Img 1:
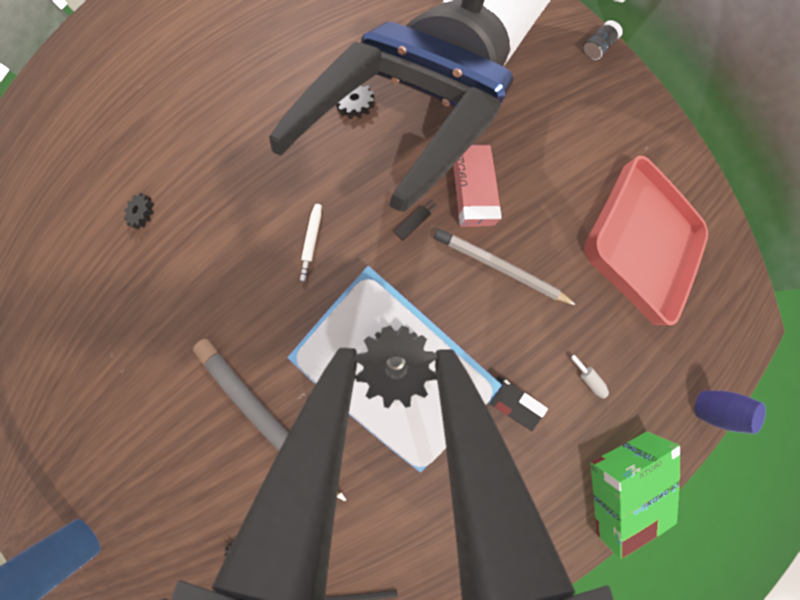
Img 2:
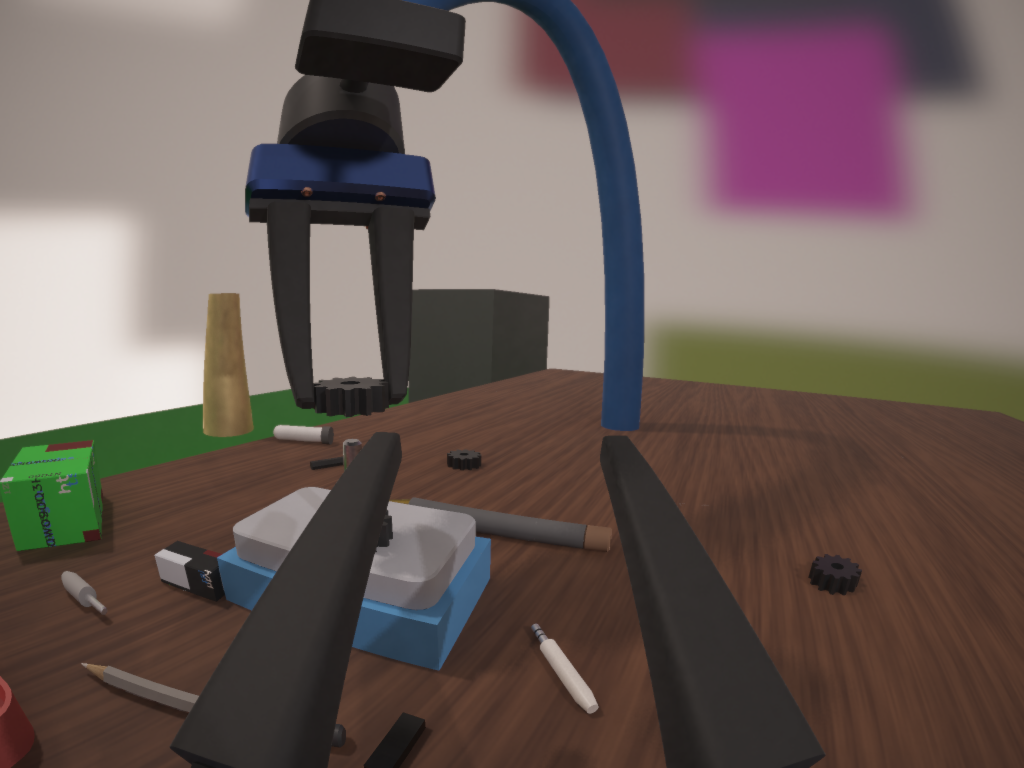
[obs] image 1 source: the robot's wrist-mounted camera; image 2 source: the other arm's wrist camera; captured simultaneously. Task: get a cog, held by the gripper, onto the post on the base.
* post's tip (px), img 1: (395, 360)
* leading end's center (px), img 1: (395, 364)
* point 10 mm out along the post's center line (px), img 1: (395, 363)
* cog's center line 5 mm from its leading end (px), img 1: (395, 366)
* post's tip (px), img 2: (352, 440)
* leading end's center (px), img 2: (351, 408)
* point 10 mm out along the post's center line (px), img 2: (351, 415)
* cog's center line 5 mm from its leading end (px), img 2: (350, 395)
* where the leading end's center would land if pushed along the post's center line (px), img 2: (352, 440)
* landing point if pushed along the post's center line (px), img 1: (395, 360)
